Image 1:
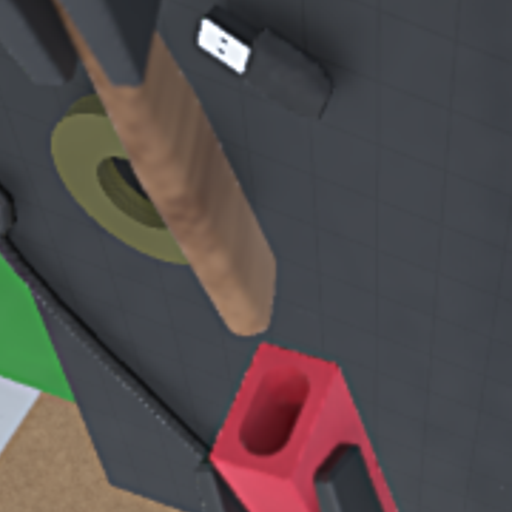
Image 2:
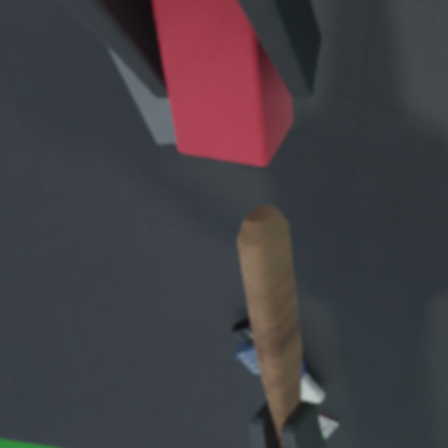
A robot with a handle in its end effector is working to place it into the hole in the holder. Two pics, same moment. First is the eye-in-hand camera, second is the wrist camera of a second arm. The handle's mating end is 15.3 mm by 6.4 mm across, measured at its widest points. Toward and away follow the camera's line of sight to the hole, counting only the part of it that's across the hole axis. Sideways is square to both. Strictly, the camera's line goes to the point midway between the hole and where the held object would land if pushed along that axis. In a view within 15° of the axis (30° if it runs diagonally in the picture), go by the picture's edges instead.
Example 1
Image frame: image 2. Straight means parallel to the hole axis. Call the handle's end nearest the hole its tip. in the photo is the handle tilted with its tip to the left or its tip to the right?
left
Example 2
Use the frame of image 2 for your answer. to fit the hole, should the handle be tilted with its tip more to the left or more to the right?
right
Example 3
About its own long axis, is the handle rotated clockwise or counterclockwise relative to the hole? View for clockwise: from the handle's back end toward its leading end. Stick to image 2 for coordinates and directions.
counterclockwise
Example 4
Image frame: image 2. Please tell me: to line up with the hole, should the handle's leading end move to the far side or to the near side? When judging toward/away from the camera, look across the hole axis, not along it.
near side
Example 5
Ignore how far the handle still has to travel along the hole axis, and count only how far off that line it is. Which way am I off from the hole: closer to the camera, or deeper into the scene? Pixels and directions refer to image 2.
Deeper into the scene.
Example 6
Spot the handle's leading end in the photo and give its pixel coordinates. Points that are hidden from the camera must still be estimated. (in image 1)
(259, 307)
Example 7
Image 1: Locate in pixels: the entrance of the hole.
(274, 410)
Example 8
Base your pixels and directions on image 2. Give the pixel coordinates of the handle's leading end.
(261, 213)
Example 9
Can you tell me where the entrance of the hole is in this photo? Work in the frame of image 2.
(239, 136)
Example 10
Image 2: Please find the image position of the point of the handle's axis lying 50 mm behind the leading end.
(286, 397)
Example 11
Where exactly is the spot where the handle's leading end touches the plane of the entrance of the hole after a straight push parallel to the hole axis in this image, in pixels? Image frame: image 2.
(252, 121)
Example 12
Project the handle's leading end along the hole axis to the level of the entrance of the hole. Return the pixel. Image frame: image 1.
(290, 369)
